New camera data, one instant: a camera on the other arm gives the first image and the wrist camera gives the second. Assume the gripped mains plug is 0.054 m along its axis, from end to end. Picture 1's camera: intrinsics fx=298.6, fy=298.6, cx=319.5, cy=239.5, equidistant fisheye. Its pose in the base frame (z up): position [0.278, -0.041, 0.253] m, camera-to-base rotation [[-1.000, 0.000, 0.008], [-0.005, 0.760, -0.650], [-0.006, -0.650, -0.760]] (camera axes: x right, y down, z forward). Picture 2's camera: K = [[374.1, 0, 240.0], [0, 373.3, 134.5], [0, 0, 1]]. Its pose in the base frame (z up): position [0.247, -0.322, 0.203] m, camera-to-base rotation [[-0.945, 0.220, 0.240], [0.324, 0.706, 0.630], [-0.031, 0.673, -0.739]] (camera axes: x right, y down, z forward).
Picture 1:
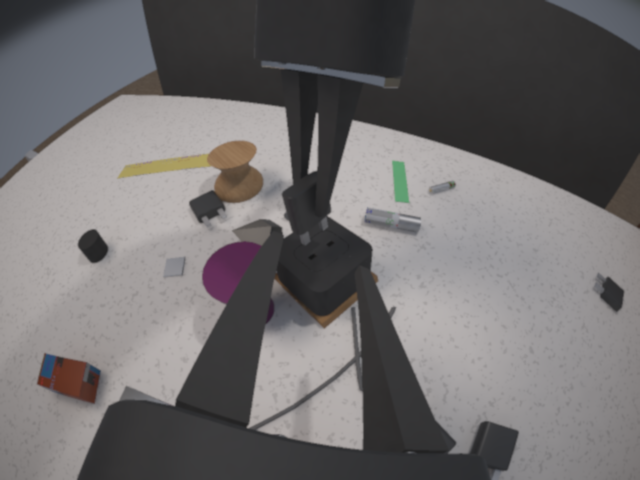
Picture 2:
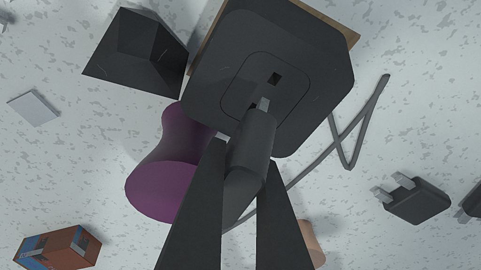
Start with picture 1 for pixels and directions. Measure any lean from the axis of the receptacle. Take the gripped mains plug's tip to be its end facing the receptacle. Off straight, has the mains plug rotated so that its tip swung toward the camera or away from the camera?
Toward the camera

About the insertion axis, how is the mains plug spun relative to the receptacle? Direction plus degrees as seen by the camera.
CCW 4°

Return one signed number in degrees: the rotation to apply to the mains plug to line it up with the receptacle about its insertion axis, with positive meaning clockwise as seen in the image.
4

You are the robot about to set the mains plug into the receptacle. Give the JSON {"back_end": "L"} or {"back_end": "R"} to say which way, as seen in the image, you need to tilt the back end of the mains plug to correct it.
{"back_end": "R"}

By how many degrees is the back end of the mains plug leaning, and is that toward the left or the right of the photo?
4°, toward the left.
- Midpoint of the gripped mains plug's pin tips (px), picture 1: (315, 235)
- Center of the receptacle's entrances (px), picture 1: (321, 249)
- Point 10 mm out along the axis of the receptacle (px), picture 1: (320, 242)
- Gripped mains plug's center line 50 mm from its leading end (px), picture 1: (304, 187)
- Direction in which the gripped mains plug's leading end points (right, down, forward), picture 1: [0.14, 0.71, 0.69]
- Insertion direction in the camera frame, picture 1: [0.07, 0.70, 0.71]
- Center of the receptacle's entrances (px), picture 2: (263, 95)
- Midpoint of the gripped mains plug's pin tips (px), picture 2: (253, 118)
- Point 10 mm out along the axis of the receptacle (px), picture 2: (262, 105)
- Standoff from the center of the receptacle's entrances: 18.7 mm
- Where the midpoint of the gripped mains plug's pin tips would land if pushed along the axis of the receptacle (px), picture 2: (256, 97)
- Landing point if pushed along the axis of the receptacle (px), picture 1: (317, 250)

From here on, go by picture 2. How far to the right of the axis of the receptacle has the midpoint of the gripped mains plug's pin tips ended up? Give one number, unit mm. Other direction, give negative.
-3.5
